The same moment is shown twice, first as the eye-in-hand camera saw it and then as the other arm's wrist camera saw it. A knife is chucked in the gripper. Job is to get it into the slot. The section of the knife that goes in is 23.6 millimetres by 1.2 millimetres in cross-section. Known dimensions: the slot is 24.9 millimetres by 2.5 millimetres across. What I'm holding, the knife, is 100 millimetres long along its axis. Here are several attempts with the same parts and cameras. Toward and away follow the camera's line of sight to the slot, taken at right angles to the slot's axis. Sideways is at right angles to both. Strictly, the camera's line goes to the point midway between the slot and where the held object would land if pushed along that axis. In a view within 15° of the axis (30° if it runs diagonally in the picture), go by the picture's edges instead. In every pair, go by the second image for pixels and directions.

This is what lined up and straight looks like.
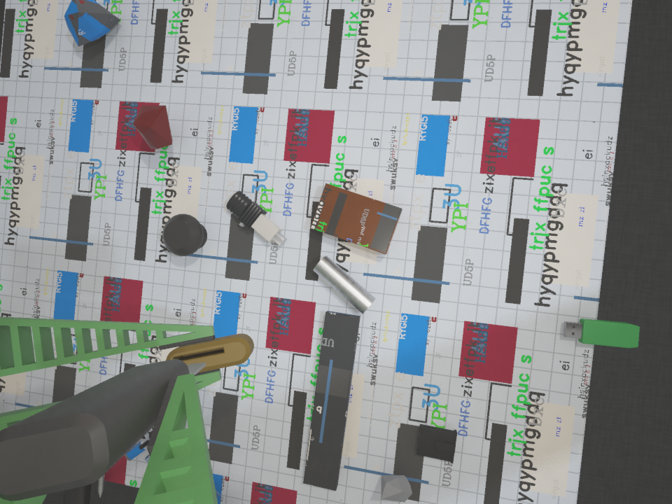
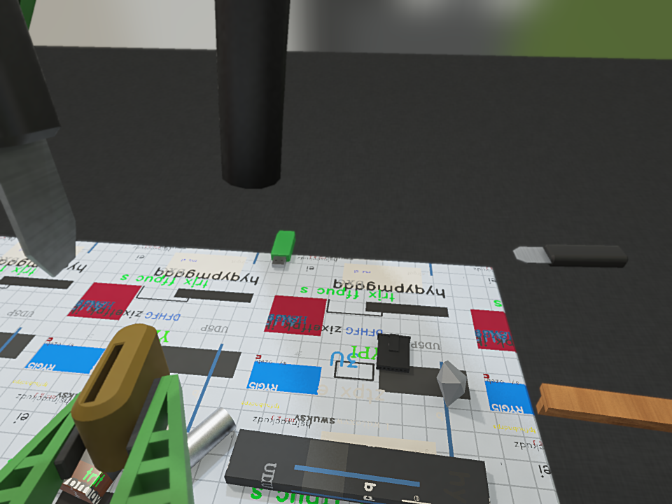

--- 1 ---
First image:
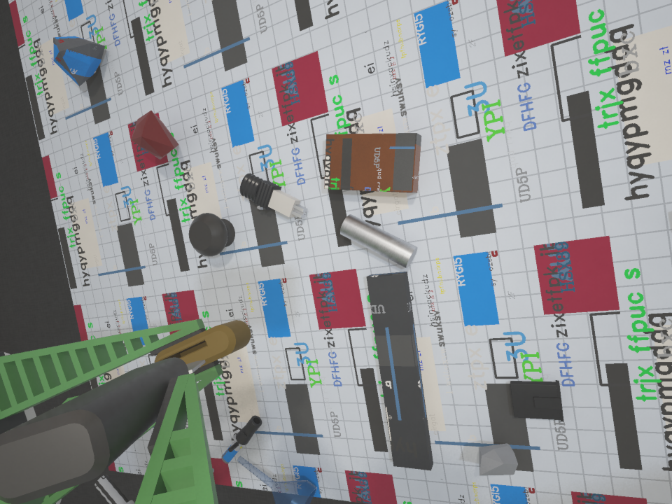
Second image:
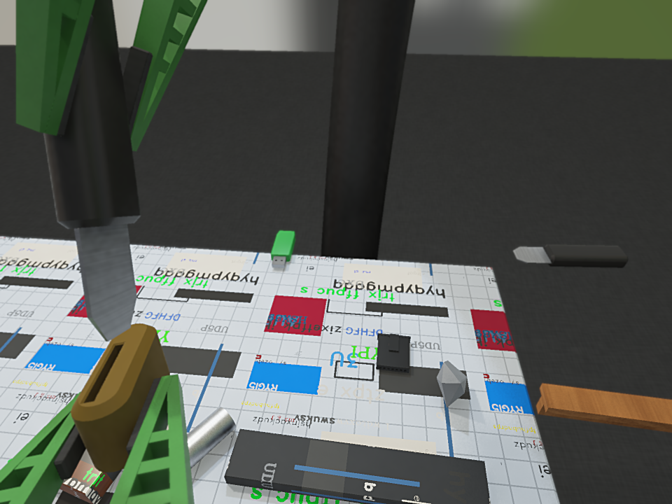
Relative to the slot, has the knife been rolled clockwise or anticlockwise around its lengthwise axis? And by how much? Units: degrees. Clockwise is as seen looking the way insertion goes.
8° clockwise

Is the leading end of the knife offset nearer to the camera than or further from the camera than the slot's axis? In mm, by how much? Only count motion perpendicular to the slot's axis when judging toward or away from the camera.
0.5 mm further

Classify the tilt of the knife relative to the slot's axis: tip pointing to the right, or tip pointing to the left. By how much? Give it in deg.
10° left

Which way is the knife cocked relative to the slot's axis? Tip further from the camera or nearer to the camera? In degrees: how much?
13° nearer

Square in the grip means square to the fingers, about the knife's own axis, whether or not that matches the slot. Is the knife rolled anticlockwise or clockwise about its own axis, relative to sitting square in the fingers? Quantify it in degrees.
6° anticlockwise
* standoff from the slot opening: 8.5 mm

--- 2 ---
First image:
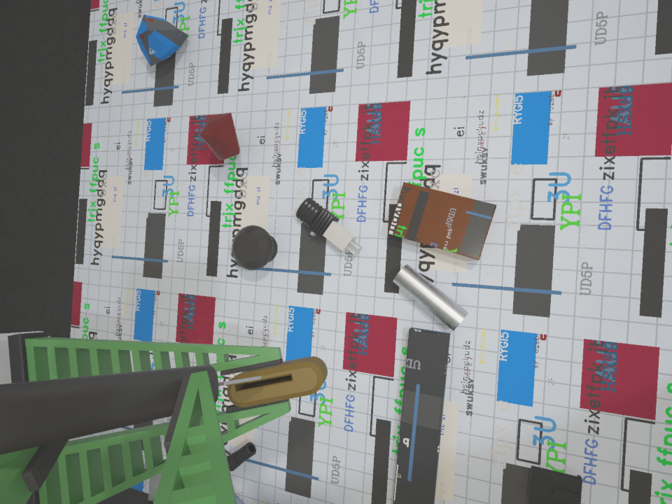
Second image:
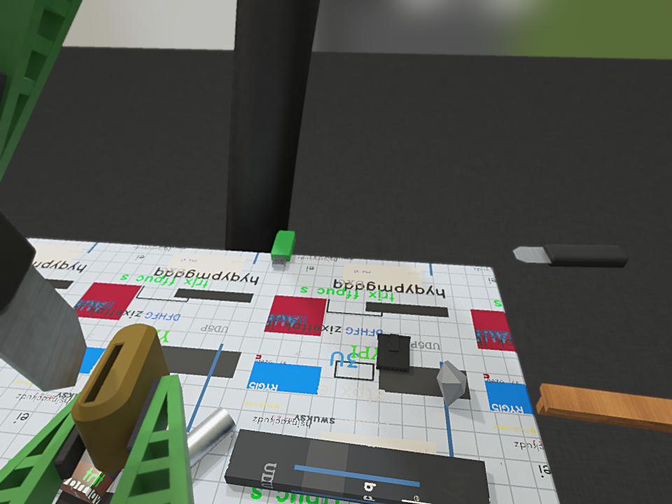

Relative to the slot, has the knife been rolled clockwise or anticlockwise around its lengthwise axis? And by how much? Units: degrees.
1° clockwise

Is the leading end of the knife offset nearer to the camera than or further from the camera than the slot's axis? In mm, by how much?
2.2 mm nearer

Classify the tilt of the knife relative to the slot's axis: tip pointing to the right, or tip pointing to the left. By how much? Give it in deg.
15° right

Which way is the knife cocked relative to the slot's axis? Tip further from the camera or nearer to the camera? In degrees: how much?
13° further

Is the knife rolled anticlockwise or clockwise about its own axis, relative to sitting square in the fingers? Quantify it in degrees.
3° clockwise
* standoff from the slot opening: 5.2 mm

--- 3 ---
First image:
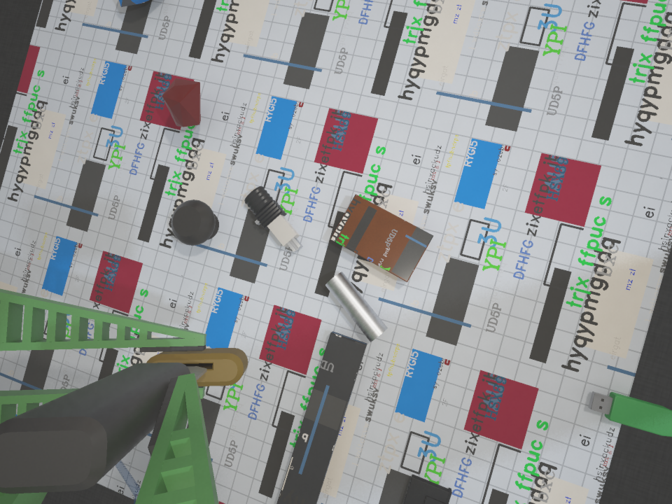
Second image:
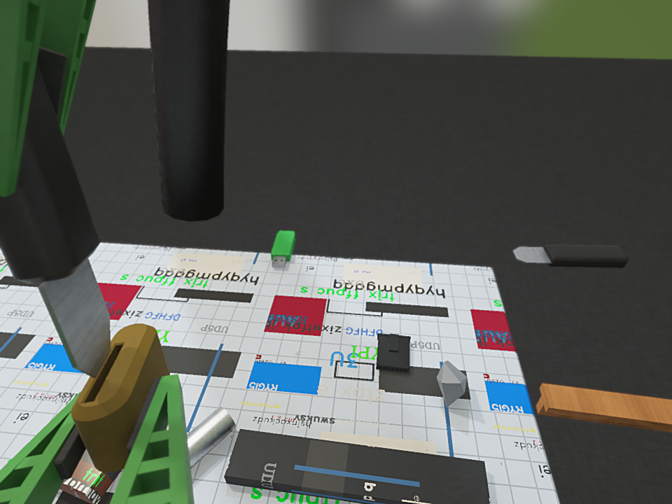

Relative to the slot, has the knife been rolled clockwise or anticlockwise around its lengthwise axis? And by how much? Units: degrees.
0°

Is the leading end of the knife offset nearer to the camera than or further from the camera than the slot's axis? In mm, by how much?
0.4 mm further

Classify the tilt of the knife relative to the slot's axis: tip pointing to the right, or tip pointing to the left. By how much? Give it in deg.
0°

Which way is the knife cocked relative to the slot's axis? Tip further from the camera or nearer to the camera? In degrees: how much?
0°

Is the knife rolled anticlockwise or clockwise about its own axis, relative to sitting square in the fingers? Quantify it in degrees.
10° clockwise
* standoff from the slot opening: 1.8 mm
